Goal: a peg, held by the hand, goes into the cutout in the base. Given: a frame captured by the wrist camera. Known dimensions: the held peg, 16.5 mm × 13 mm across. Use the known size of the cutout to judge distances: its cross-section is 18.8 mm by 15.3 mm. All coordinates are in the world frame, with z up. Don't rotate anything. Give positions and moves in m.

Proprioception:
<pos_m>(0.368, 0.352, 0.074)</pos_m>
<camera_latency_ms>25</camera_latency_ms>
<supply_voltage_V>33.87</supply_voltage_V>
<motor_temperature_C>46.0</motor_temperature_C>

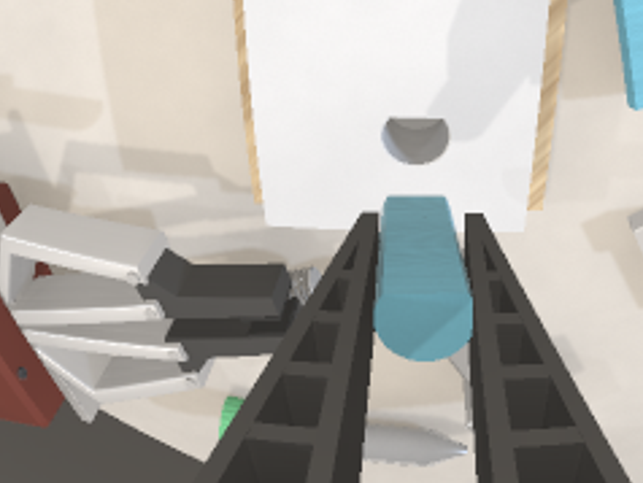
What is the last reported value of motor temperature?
46.0 C

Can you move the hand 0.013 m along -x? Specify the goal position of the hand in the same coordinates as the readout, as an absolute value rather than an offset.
(0.355, 0.352, 0.074)

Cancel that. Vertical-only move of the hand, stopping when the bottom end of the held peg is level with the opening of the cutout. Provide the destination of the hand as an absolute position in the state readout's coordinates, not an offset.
(0.368, 0.352, 0.042)
